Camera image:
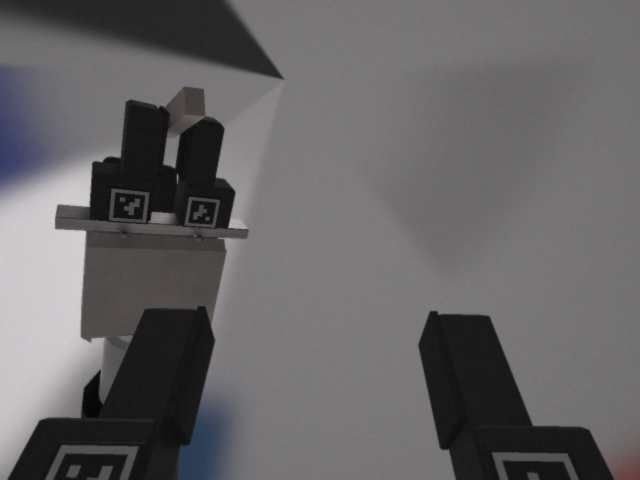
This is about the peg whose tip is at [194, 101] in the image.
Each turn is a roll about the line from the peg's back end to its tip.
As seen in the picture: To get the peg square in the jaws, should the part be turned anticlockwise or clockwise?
clockwise

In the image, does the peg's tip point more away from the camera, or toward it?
toward
